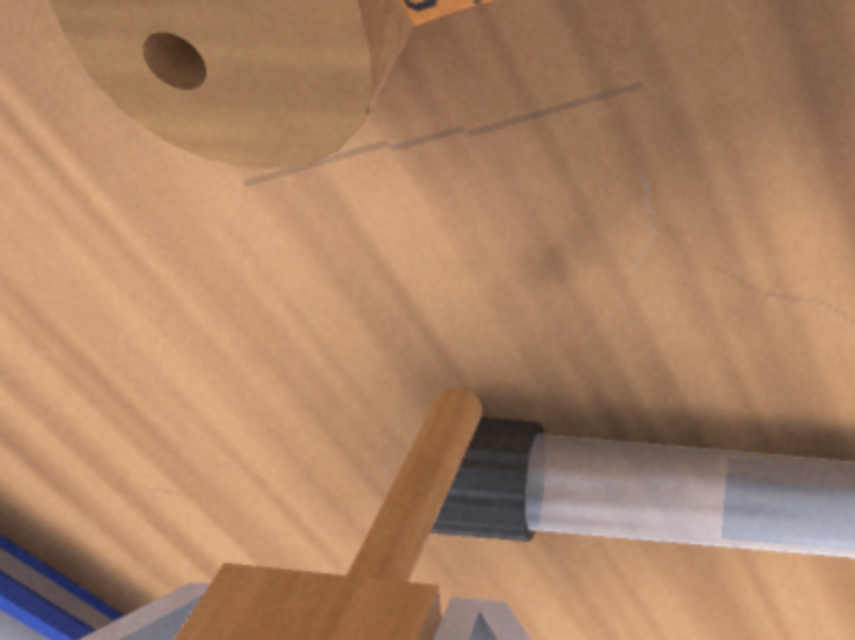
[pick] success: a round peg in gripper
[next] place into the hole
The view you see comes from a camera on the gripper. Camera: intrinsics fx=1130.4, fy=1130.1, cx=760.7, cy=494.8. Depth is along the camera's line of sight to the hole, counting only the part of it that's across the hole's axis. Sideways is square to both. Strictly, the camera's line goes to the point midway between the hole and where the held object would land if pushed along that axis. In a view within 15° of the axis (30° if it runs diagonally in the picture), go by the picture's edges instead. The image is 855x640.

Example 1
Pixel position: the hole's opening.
(174, 61)
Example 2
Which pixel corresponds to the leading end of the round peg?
(460, 404)
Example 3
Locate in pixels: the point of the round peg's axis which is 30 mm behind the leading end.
(364, 607)
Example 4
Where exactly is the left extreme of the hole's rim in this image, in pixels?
(143, 44)
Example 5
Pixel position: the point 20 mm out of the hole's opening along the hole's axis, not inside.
(61, 203)
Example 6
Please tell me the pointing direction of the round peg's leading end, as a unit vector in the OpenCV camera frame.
[0.04, -0.61, 0.79]
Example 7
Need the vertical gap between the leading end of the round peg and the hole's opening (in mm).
3.6 mm
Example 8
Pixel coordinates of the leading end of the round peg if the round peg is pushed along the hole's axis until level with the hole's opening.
(467, 380)
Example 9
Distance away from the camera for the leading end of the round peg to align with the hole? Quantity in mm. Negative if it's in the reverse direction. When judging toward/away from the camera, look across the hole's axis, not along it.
-18.3
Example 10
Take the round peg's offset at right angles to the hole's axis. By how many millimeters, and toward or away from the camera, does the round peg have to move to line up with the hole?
18.3 mm toward the camera.
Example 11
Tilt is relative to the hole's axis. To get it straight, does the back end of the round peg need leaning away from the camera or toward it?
Away from the camera
